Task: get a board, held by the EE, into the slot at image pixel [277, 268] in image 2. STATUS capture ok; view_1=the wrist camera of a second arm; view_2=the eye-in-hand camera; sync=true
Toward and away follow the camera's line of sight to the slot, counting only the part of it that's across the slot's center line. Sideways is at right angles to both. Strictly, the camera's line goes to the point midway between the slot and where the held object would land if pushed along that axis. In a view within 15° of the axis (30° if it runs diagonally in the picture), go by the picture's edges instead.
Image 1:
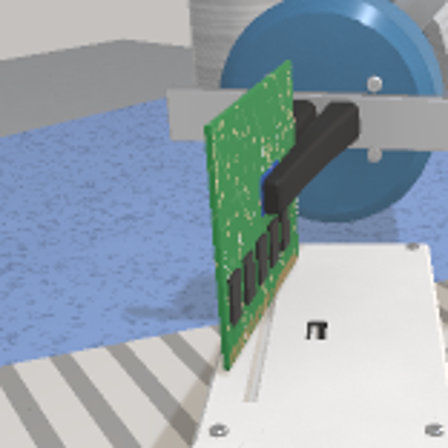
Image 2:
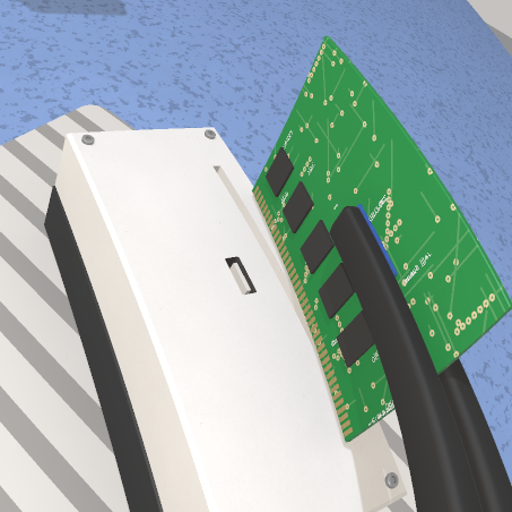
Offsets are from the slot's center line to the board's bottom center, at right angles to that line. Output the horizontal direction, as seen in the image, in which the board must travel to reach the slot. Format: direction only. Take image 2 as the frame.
left
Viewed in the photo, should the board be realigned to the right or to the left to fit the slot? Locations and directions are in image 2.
Left
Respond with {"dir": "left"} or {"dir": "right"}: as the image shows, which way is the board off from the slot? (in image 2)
{"dir": "right"}
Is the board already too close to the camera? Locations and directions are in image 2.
Yes
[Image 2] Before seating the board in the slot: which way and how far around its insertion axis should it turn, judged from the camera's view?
counterclockwise 8°
